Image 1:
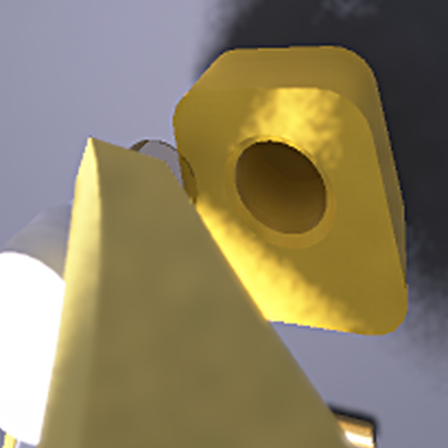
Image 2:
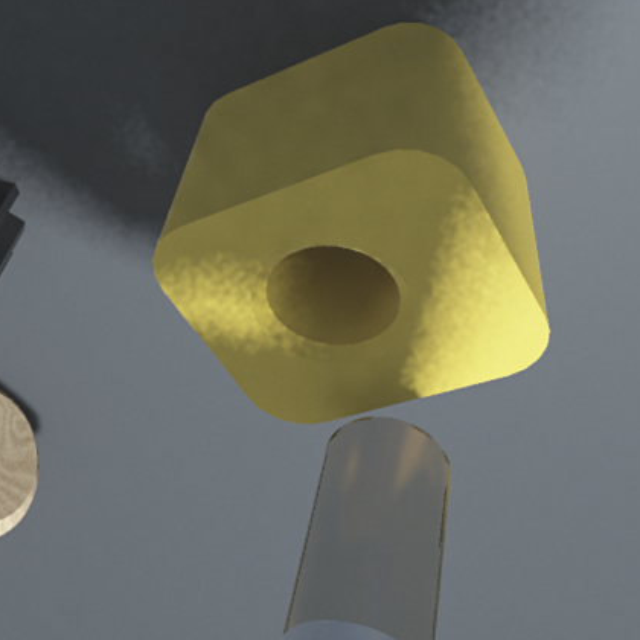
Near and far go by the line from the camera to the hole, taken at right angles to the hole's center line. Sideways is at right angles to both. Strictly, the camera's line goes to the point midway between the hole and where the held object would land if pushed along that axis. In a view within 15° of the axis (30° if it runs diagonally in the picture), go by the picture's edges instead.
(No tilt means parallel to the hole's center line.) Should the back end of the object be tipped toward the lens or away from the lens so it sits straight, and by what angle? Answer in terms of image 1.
Away from the lens, 6°
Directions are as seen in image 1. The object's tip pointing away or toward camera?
away
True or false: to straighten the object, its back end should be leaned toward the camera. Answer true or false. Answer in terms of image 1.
false
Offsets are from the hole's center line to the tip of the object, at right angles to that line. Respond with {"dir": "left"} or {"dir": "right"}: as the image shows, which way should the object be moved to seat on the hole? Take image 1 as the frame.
{"dir": "right"}
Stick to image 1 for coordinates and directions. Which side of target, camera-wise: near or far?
Far.
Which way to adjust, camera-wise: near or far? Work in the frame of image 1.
Near.
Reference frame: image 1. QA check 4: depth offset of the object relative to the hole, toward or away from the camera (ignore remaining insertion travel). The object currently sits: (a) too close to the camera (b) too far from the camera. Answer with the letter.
b
